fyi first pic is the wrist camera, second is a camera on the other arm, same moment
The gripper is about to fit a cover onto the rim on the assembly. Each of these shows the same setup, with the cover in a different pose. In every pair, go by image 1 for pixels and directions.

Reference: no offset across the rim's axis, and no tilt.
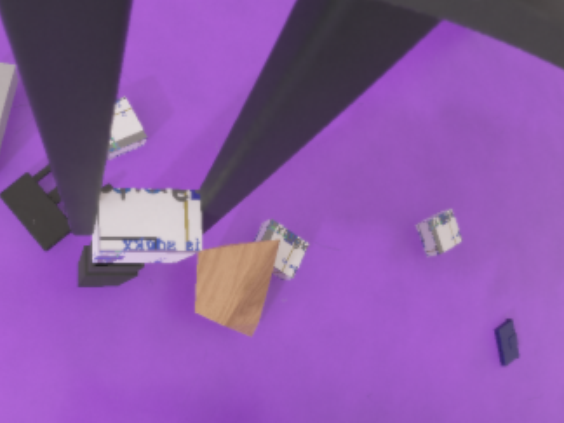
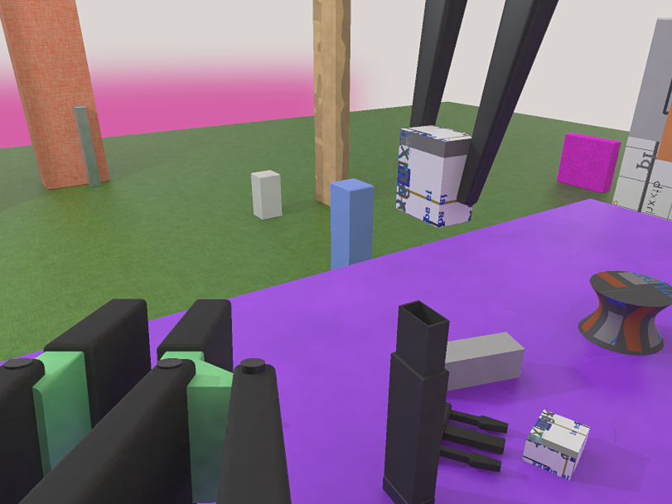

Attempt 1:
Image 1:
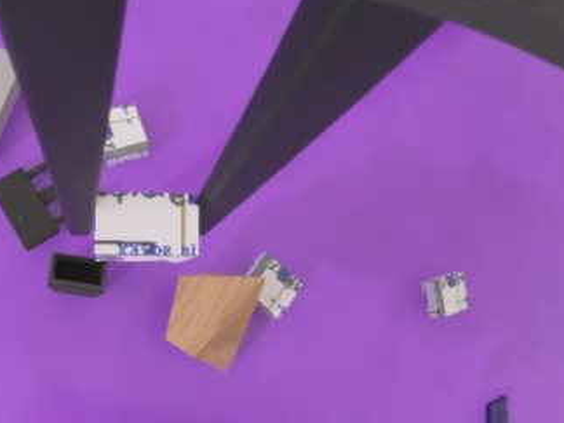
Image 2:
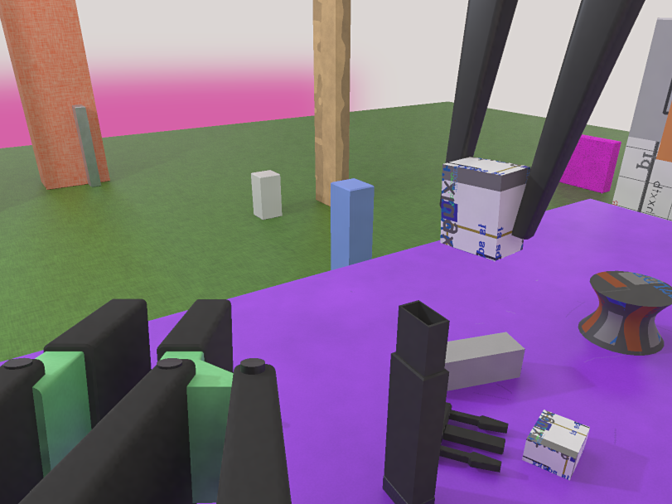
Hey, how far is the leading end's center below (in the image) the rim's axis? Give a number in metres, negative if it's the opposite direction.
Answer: -0.006
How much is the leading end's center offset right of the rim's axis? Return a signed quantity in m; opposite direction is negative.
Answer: +0.015
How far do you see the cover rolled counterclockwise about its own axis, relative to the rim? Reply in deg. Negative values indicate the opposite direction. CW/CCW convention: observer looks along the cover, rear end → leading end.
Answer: +8
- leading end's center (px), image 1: [137, 236]
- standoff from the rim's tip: 0.027 m

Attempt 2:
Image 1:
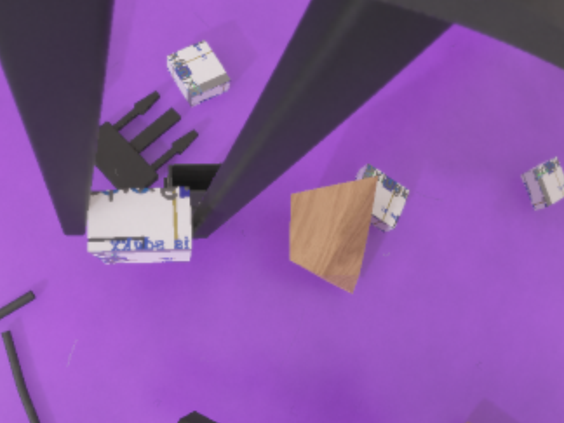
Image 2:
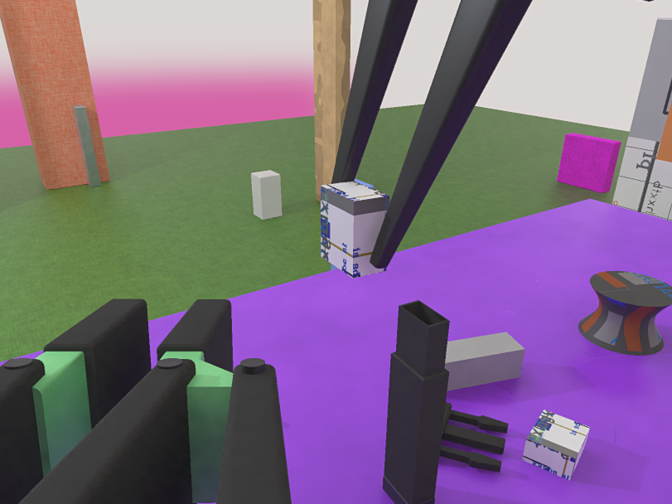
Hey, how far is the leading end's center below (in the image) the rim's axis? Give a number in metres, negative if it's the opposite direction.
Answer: +0.019
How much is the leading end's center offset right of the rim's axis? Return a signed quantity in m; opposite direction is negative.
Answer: -0.015
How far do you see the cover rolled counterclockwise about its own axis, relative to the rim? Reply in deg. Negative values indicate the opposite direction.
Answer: 0
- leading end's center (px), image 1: [146, 237]
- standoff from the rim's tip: 0.016 m

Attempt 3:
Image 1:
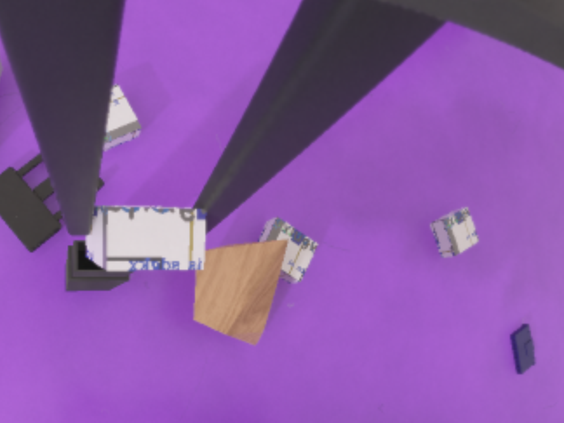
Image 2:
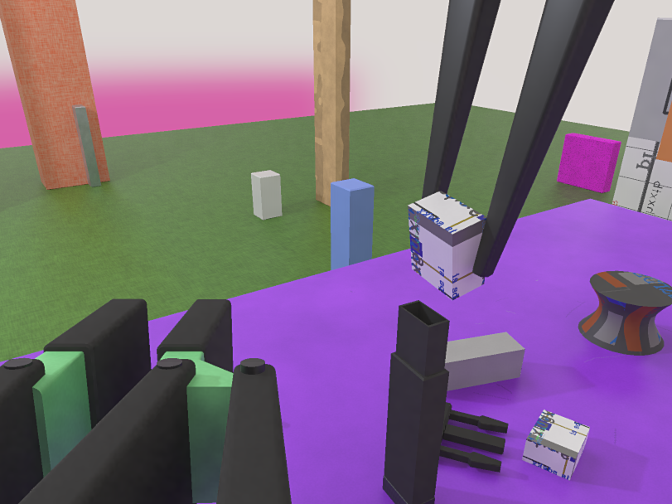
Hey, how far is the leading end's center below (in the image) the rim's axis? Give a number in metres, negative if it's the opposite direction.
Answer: -0.005
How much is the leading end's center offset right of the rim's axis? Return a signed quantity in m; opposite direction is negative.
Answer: +0.005
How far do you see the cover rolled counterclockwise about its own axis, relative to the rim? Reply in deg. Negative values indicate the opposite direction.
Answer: 0
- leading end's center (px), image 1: [127, 231]
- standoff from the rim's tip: 0.014 m
